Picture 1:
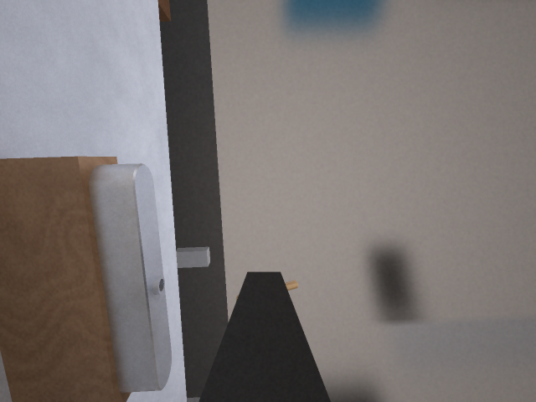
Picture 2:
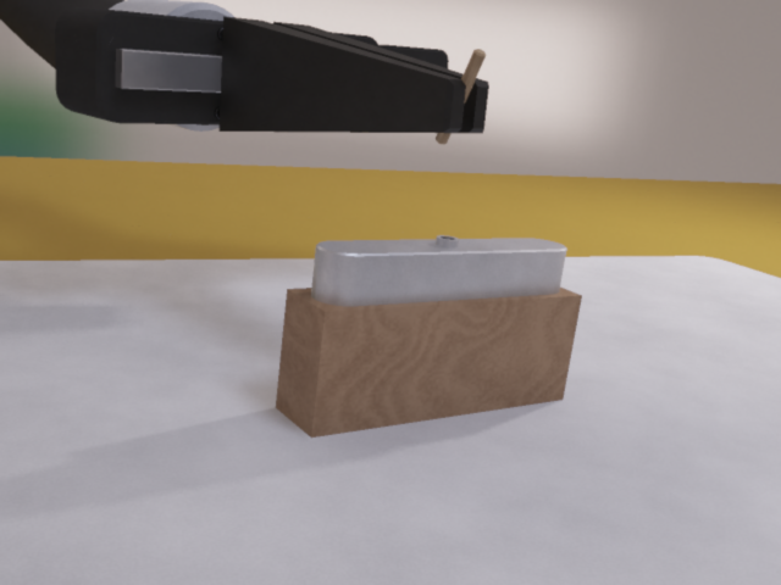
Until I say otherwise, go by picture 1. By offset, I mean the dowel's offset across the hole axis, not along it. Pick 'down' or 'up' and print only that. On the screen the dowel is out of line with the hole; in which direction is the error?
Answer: down
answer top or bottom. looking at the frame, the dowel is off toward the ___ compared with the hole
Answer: bottom
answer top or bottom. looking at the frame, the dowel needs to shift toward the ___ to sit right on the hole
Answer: top
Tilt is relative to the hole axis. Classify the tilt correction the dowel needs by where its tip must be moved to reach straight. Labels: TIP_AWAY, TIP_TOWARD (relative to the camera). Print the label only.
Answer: TIP_AWAY
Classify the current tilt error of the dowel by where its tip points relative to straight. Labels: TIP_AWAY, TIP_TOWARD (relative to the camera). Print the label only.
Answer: TIP_TOWARD
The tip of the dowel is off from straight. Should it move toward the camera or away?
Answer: away
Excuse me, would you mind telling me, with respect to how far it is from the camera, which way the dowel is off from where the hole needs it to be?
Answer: Too far from the camera
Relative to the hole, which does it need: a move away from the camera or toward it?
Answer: toward
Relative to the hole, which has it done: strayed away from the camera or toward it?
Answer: away
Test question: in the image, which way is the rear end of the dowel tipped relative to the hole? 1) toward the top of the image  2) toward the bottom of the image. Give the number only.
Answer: 1
